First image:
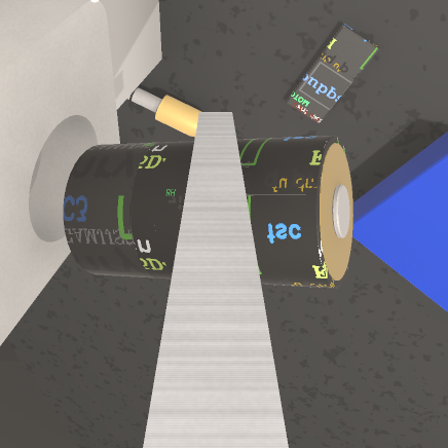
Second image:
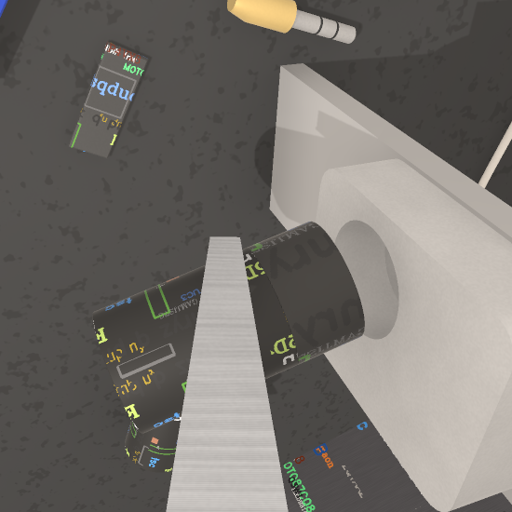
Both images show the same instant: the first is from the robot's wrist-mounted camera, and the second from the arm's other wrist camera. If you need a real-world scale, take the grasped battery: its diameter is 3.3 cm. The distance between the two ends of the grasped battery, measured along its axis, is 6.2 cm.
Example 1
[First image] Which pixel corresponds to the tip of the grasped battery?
[102, 209]

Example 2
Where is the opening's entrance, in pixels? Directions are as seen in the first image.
[66, 178]

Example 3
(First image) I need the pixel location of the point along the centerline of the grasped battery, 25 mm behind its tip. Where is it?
[189, 209]

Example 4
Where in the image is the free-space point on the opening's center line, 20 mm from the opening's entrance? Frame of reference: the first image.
[136, 196]

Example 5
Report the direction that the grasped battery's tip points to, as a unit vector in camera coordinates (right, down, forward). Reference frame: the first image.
[-0.91, 0.03, 0.41]

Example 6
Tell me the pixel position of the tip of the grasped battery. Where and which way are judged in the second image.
[334, 278]

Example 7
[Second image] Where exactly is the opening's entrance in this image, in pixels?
[362, 279]

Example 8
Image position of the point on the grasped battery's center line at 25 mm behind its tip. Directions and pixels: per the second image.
[247, 316]

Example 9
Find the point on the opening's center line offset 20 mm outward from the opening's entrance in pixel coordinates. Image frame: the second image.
[297, 294]

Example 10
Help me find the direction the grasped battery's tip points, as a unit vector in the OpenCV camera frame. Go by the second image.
[0.92, -0.39, 0.10]

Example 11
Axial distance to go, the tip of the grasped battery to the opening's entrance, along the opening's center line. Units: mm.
11.1 mm

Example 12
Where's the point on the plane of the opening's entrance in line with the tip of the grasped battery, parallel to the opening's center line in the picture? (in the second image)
[370, 270]

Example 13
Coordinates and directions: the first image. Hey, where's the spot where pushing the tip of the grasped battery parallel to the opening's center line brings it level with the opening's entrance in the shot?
[64, 199]

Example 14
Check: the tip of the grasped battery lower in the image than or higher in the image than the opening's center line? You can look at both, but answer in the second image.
Higher

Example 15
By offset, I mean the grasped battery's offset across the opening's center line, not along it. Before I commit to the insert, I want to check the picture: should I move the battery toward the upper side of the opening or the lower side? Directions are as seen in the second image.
Move it toward the lower side in the picture.

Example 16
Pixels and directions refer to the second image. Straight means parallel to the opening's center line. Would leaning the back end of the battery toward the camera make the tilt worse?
No

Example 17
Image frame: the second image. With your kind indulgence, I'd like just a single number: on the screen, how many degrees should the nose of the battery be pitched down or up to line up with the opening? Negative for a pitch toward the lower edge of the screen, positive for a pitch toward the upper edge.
-11°

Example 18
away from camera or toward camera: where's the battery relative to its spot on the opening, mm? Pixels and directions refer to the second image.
toward camera, 5.2 mm

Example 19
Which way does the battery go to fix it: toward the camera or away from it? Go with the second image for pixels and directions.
Away from the camera, 5.2 mm.

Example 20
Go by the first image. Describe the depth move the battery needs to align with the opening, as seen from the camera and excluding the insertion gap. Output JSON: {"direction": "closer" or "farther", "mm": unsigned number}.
{"direction": "closer", "mm": 1.7}

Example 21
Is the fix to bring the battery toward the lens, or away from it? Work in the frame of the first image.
Toward the lens, 1.7 mm.

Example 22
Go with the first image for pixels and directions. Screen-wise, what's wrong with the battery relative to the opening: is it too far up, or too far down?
It's too far down on the screen.

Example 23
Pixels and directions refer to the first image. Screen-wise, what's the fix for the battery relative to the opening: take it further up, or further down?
Take it further up on the screen.
